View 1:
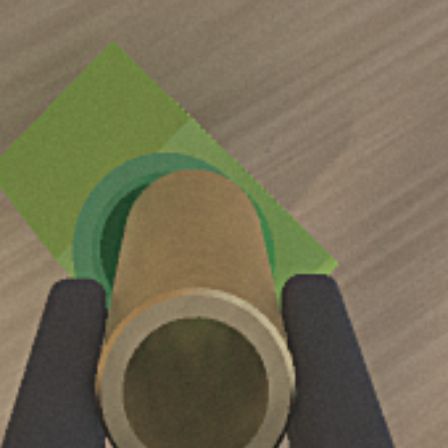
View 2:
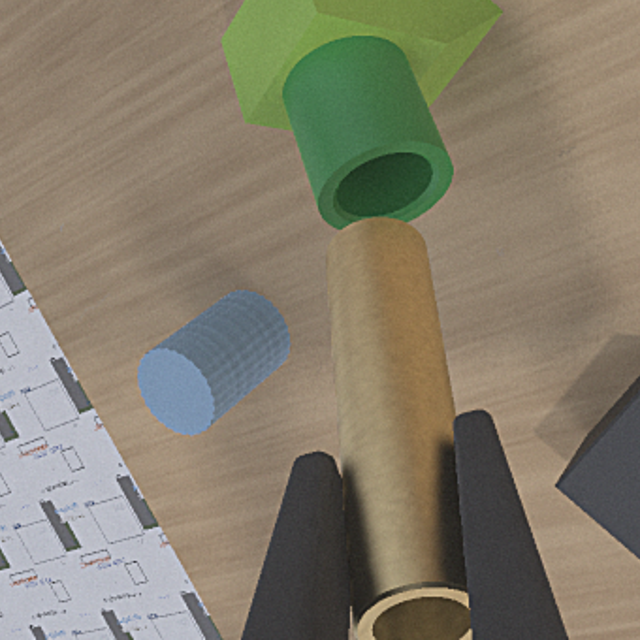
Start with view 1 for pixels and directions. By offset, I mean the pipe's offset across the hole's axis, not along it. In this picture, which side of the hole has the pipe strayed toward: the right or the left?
It has strayed toward the right.
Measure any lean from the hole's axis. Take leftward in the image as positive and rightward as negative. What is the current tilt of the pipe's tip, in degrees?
8°
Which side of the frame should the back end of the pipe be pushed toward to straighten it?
Left
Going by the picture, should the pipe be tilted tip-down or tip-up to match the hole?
tip-down
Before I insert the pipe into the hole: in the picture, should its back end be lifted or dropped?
Lifted
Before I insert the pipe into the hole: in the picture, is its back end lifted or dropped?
Dropped
